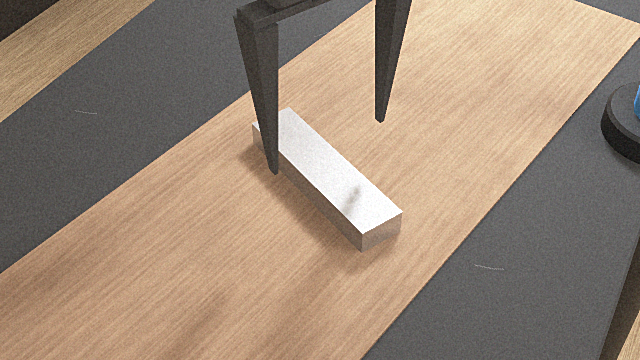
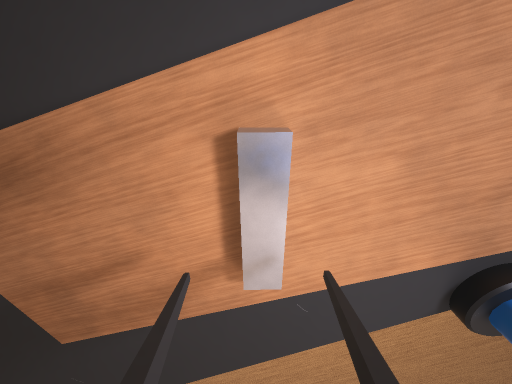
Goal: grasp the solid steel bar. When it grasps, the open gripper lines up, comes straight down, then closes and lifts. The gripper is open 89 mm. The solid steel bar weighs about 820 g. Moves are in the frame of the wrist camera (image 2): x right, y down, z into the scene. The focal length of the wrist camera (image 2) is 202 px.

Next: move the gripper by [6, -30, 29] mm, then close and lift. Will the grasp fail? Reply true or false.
false
